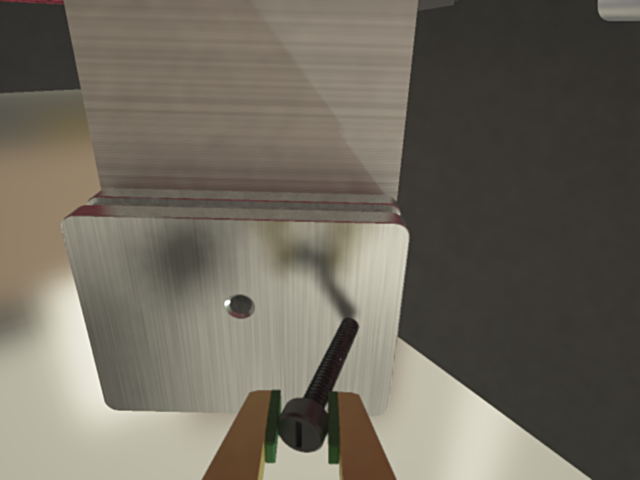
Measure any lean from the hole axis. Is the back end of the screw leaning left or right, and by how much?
Left, 18°

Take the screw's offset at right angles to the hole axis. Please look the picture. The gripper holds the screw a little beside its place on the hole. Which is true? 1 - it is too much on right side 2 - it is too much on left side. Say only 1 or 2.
1

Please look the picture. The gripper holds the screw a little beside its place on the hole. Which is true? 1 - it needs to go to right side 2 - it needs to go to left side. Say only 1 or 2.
2

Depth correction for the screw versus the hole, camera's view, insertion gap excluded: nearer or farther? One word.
nearer
